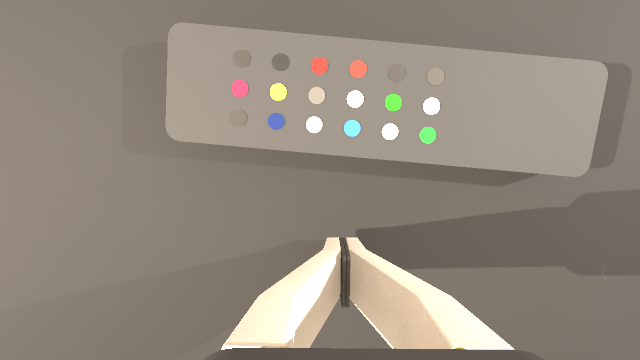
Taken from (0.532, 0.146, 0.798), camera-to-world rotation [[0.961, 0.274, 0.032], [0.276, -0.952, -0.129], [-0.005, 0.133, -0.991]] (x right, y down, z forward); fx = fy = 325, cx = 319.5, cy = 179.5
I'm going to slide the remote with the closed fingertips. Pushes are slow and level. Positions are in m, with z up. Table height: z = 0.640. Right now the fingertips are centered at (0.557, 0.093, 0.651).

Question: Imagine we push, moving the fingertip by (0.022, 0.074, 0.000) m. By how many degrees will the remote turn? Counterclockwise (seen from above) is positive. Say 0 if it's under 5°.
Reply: 18

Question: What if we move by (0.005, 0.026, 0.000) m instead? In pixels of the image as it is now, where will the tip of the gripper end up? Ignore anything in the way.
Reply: (368, 211)

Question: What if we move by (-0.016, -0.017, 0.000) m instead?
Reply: (299, 284)

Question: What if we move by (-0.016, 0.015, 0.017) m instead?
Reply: (316, 231)

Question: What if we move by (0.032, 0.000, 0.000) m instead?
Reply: (406, 277)
